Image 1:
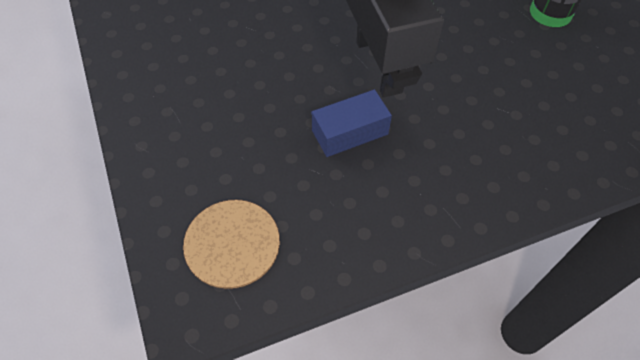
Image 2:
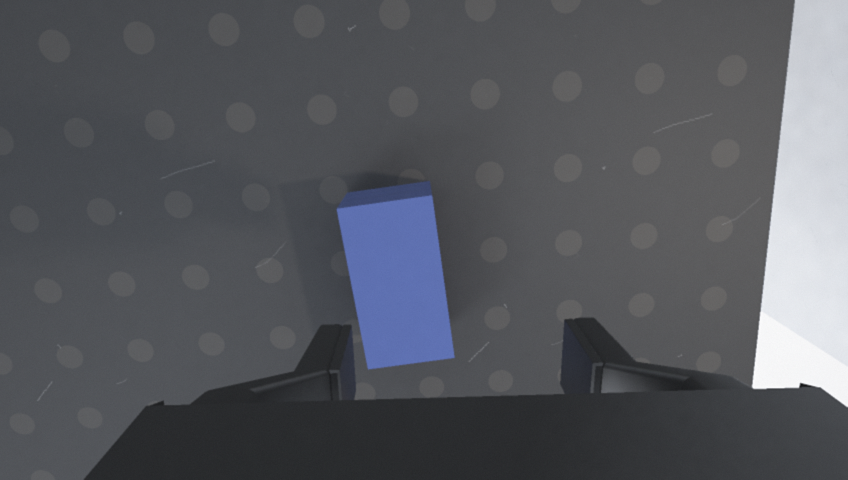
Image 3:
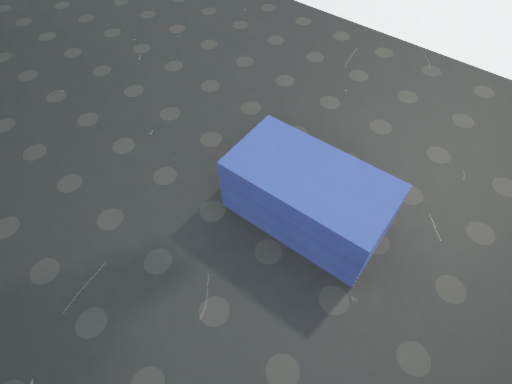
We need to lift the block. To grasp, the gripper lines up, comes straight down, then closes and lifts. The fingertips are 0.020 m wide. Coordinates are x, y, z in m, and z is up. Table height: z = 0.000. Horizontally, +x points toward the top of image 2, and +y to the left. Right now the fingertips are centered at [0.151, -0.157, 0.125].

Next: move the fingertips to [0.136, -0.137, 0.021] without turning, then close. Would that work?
Yes
